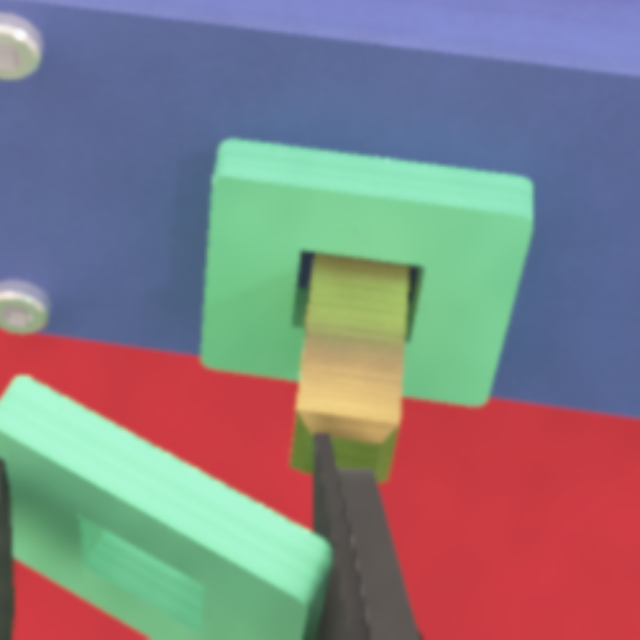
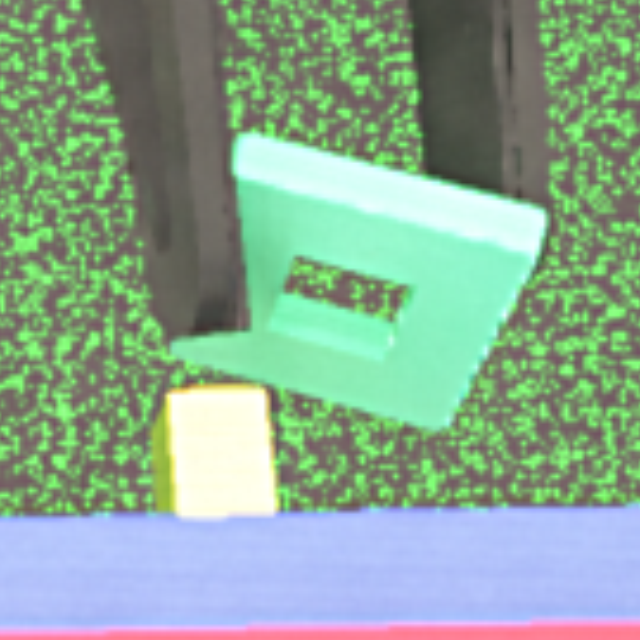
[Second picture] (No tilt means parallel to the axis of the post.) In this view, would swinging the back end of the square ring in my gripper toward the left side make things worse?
No
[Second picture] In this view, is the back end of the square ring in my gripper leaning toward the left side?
No
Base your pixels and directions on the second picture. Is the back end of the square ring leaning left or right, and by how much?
Right, 18°
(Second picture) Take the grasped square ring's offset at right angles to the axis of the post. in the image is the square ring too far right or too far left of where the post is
too far right
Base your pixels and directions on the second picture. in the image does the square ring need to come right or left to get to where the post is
left
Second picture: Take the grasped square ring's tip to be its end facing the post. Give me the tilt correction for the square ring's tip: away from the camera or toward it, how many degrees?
Away from the camera, 16°
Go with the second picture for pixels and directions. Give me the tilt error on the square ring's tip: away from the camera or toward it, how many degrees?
Toward the camera, 16°
